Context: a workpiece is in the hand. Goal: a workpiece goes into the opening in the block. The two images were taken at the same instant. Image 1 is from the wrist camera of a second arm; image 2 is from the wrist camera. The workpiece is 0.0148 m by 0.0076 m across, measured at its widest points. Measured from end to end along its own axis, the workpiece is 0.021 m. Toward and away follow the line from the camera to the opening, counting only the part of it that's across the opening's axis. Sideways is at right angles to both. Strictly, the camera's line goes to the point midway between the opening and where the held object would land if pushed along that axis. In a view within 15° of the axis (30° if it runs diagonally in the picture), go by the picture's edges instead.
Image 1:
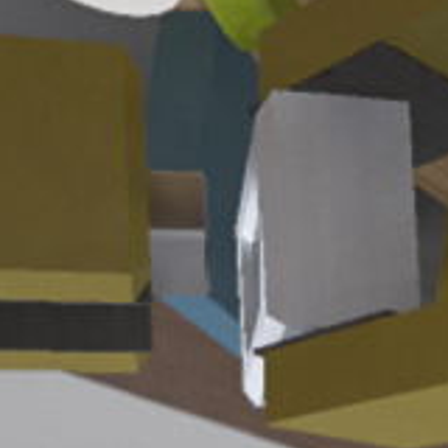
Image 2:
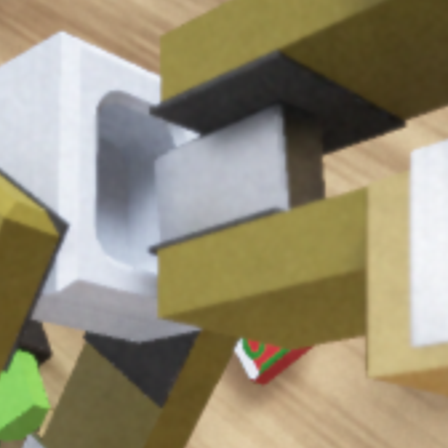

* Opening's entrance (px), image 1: (250, 270)
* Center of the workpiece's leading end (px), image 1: (207, 237)
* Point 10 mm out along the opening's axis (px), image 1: (161, 267)
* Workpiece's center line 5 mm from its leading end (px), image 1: (161, 236)
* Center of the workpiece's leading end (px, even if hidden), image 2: (178, 220)
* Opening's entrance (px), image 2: (143, 187)
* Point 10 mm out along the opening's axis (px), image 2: (196, 167)
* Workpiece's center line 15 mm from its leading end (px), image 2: (264, 186)
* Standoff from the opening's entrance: 5 mm
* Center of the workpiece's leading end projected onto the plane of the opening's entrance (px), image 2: (152, 228)
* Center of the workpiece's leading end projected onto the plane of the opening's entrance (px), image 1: (253, 239)
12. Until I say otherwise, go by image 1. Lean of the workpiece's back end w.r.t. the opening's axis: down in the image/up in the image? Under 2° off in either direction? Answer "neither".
neither
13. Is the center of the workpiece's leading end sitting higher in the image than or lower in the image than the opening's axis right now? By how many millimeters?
3 mm higher
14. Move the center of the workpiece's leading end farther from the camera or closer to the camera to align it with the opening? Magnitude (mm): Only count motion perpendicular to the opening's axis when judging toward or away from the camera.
4 mm farther
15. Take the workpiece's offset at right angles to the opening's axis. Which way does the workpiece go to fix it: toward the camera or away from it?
Away from the camera, 4 mm.
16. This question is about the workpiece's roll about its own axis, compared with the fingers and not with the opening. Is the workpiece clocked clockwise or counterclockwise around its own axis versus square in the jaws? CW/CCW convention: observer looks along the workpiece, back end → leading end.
Counterclockwise
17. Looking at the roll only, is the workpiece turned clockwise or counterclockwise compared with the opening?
Counterclockwise
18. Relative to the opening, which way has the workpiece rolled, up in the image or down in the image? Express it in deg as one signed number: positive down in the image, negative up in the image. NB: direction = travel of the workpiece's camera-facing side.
-4
